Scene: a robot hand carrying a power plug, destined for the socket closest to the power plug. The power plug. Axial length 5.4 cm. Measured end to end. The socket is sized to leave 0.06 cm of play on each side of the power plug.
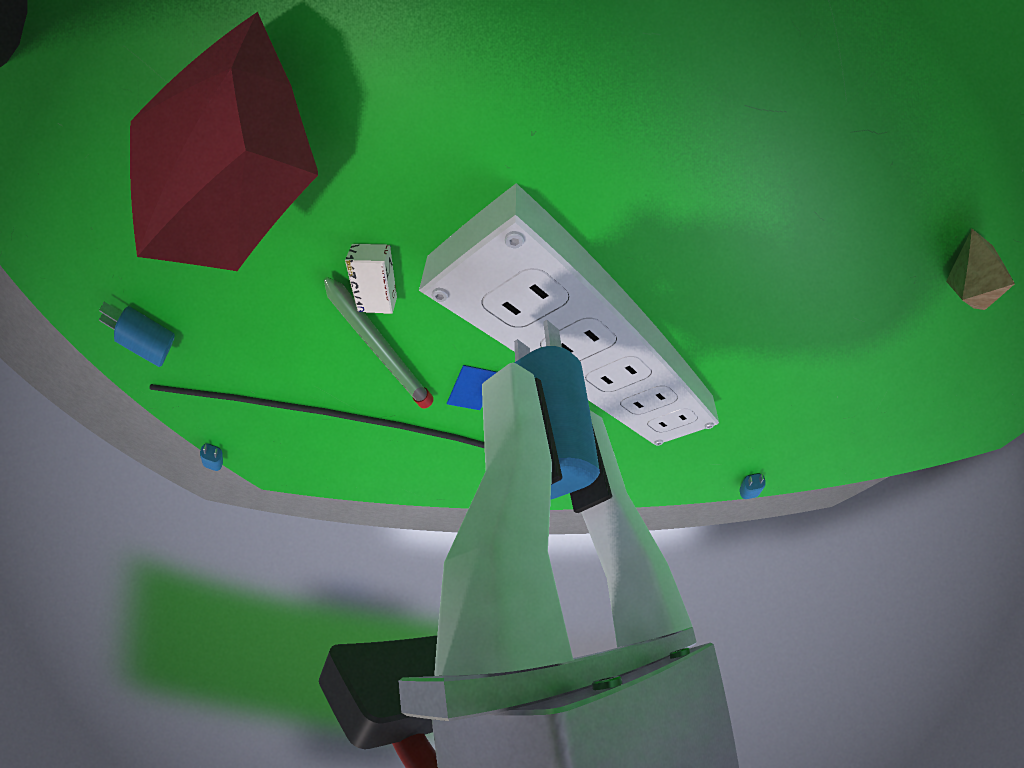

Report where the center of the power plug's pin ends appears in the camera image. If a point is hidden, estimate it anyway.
(536, 334)

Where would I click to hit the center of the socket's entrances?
(525, 300)

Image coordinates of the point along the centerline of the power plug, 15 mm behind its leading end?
(539, 369)

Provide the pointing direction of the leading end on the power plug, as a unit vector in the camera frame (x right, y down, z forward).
[-0.03, -0.79, 0.62]

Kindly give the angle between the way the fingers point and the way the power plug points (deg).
6°

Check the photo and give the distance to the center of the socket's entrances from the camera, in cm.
13.9 cm

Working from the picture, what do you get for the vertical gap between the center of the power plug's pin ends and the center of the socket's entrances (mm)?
12.8 mm

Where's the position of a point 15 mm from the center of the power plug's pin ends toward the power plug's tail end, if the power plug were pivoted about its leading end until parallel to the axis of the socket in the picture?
(537, 372)

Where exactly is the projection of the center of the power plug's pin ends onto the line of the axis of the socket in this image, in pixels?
(525, 328)

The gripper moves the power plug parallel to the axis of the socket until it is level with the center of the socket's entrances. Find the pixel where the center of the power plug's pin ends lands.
(535, 306)

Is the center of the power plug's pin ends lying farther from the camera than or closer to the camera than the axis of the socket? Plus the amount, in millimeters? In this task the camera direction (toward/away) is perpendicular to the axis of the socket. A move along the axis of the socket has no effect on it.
farther, 3.2 mm

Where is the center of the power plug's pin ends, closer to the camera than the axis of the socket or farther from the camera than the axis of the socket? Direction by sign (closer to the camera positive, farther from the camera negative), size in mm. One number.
-3.2

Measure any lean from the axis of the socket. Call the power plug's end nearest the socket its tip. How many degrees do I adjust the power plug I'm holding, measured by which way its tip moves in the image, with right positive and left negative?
3°

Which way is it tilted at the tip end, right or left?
left

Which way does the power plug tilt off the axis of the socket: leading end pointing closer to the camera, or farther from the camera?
farther

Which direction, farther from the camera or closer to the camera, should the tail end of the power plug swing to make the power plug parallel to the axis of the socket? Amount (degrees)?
farther, 6°

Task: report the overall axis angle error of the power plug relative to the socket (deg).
7°
